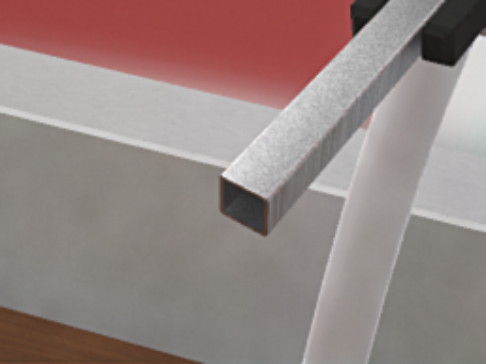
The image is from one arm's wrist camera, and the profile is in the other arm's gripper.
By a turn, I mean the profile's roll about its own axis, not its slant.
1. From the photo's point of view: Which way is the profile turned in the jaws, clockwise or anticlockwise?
clockwise

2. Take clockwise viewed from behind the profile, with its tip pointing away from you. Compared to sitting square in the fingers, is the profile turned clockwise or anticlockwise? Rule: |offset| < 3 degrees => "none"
anticlockwise

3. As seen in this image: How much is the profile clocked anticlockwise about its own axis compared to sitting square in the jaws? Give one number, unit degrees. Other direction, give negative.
-11
